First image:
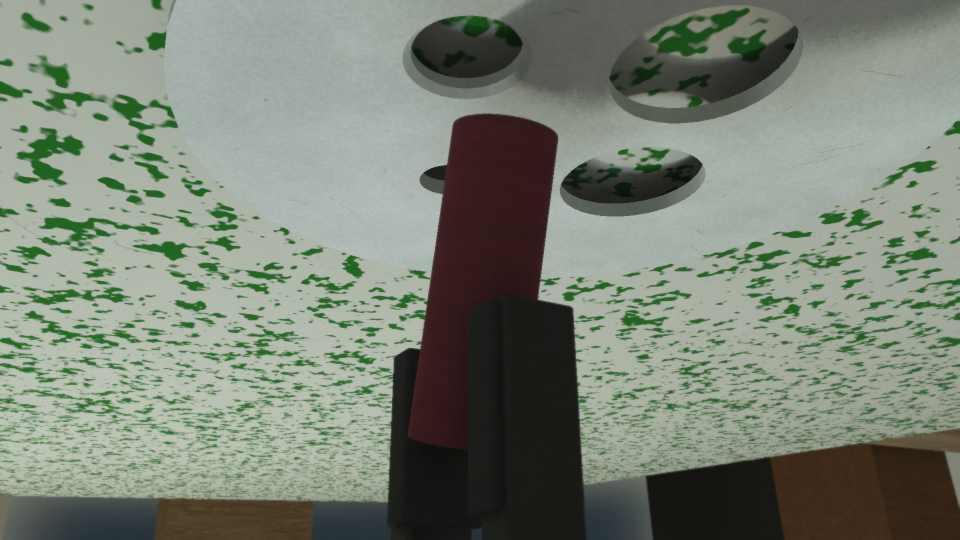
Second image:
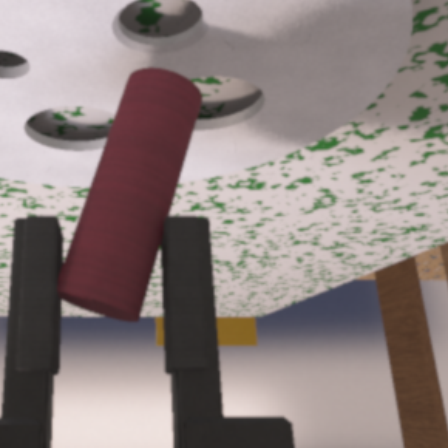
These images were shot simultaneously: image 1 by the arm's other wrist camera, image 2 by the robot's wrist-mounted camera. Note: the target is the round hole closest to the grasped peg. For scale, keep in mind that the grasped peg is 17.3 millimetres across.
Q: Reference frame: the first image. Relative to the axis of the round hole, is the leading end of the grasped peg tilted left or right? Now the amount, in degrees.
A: Right, 10°
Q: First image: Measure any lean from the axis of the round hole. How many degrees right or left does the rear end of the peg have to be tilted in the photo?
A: 10° right.
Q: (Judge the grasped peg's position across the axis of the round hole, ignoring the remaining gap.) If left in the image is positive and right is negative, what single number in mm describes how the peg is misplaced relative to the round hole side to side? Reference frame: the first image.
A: -5.7 mm
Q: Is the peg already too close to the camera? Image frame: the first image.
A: No
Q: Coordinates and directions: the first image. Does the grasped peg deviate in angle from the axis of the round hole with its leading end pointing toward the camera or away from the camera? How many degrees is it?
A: Toward, 15°
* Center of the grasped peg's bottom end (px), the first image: (505, 132)
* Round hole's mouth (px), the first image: (467, 60)
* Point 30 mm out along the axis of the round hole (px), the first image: (472, 223)
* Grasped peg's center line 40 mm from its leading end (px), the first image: (472, 378)
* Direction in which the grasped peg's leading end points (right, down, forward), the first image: [0.13, -0.98, 0.12]
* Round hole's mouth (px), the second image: (160, 26)
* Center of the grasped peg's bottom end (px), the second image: (164, 90)
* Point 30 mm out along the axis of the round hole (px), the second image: (165, 151)
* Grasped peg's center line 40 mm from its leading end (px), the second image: (111, 258)
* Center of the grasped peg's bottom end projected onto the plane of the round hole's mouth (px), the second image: (162, 42)
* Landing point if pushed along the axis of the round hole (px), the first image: (502, 68)
